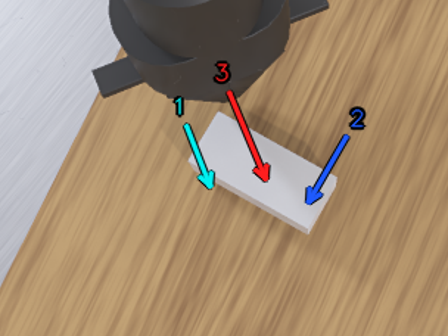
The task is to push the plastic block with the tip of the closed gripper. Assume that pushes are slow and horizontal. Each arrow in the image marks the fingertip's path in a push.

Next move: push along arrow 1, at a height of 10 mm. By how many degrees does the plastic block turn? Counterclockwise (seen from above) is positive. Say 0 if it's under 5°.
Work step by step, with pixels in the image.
The push goes from [186, 125] to [210, 185].
In the image, it goes mostly down.
The center of mass is at [263, 174].
The push's line passes left of the center of mass.
Pushing down, left of the center of mass, turns it counterclockwise.
Answer: 27
